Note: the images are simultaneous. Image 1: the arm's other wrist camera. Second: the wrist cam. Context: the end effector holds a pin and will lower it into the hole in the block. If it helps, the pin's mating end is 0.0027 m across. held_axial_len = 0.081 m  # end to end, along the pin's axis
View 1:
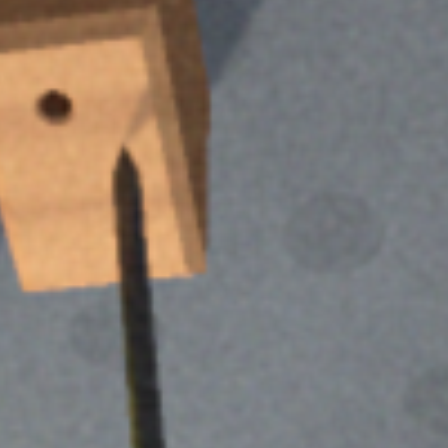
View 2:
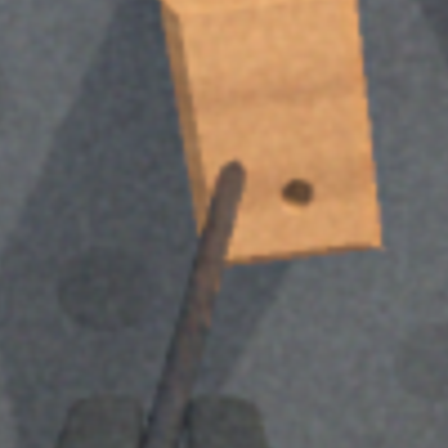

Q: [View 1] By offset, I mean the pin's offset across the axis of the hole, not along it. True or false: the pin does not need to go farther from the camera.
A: True
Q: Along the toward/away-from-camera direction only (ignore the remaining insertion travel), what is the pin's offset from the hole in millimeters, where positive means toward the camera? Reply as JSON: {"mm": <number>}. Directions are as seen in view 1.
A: {"mm": -3.2}
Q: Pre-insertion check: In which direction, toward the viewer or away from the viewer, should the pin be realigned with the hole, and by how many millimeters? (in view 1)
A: Toward the viewer, 3.2 mm
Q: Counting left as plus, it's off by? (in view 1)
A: -6.3 mm
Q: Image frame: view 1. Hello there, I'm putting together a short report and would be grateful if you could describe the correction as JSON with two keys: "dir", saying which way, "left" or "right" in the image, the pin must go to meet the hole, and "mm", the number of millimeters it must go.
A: {"dir": "left", "mm": 6.3}
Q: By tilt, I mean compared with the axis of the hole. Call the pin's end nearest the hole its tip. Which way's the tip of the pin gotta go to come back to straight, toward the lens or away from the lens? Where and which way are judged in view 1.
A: Away
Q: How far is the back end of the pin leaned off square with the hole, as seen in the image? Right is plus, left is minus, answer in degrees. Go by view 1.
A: 6°
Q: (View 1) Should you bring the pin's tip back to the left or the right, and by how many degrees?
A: The right, 6°
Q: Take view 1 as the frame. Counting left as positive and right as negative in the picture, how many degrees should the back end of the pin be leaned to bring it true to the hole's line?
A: 6°
